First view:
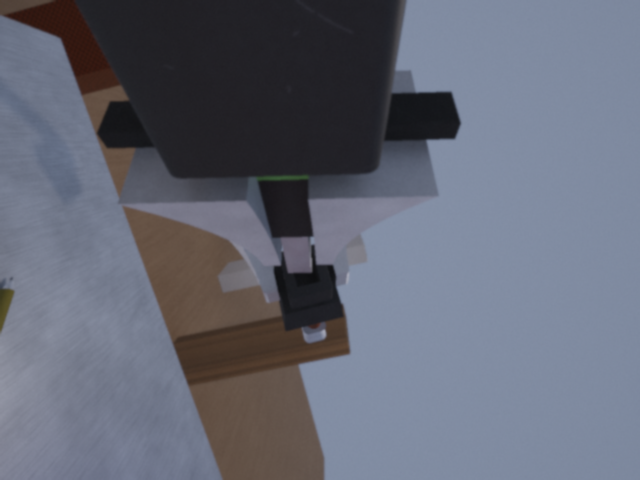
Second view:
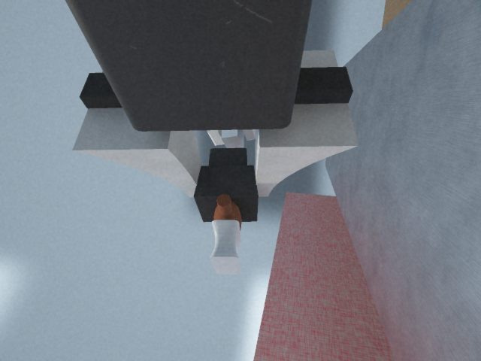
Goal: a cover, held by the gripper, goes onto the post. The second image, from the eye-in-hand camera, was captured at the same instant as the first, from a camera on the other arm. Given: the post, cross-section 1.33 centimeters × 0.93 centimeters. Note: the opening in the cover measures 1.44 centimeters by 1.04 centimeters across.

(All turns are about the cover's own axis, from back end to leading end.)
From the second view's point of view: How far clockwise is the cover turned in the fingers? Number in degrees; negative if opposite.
0
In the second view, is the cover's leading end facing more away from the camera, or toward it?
away
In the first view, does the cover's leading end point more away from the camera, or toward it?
toward
